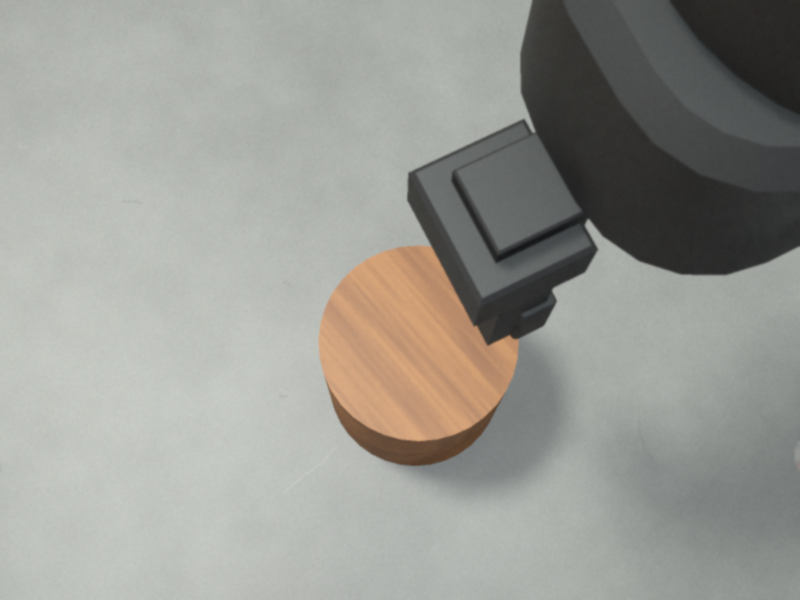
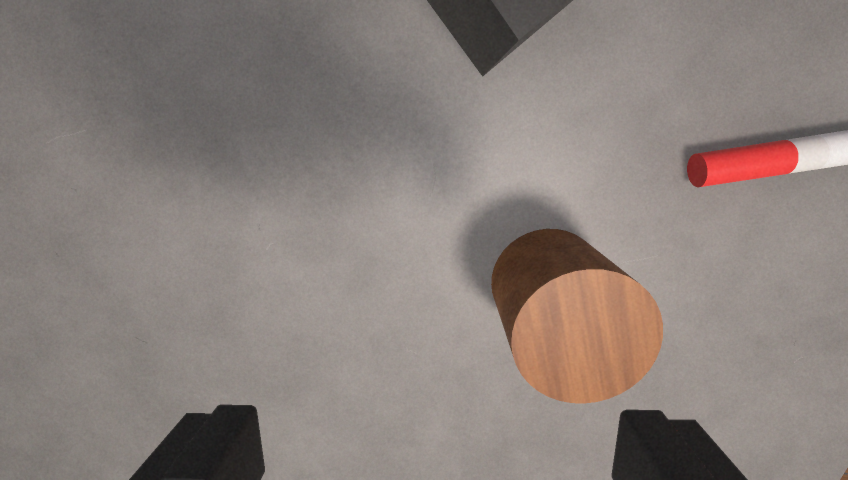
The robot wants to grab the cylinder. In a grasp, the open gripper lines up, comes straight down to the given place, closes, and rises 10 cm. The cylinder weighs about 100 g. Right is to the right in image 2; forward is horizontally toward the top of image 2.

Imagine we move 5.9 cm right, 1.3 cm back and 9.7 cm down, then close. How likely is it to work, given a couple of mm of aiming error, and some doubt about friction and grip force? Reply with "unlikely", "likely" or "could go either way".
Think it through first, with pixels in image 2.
Open fingertips: [477, 309] and [652, 310]
Their height above the table: 3.7 cm
Way in: clear.
The fingers overlap it by 2.5 cm from their tips.
Width at the pads: 5.8 cm
Once gripped, the pads press on it head-on.
Weight: about 100 g
Center of mass: [563, 306], 0.1 cm horizontally from the middle of where it's gripped
The pads can hold that.
Answer: likely
